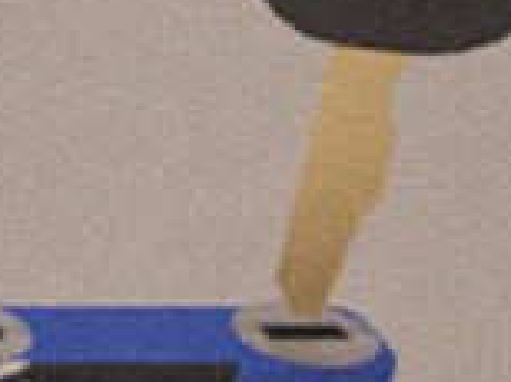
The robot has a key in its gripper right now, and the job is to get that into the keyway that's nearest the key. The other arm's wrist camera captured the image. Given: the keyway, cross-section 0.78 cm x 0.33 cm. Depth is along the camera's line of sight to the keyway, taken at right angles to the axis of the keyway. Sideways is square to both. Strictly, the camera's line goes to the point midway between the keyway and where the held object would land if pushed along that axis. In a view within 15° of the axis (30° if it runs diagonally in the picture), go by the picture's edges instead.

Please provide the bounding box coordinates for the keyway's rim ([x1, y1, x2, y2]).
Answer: [257, 324, 352, 341]
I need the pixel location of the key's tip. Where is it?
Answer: (310, 312)
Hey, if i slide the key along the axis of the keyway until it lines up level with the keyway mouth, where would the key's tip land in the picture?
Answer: (304, 332)
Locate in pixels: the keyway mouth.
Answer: (304, 332)
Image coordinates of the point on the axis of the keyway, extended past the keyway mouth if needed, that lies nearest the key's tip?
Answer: (310, 313)
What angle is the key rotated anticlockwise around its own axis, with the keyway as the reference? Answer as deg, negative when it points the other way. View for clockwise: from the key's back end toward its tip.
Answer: -34
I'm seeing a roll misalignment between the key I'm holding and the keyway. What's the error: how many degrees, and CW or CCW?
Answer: 34° CW
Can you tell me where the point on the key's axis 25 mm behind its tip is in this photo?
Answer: (383, 39)
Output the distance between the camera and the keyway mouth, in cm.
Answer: 13.9 cm
